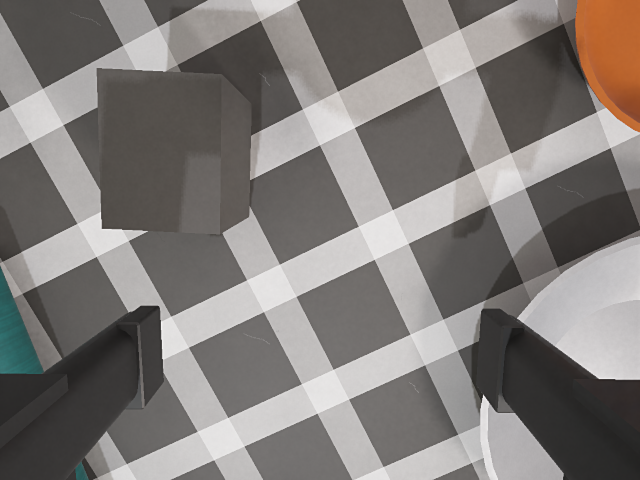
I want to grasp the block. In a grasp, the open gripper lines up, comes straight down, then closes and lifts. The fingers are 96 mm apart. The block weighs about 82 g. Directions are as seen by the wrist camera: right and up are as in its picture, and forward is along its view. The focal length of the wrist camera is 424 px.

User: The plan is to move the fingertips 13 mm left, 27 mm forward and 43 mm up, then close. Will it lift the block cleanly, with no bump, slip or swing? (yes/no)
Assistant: no

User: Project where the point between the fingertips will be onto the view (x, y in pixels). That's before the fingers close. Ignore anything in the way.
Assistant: [284, 211]

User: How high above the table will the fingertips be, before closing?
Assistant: 27 mm
